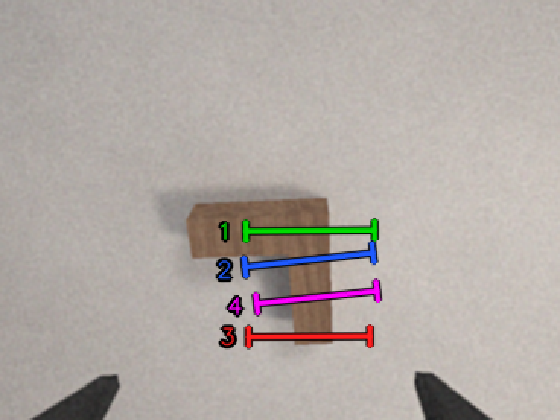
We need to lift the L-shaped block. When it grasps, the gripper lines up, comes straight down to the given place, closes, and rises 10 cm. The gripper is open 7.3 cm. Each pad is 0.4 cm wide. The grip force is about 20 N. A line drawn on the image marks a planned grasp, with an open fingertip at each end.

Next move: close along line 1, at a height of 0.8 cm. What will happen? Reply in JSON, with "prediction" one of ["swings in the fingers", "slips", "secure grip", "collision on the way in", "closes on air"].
{"prediction": "collision on the way in"}
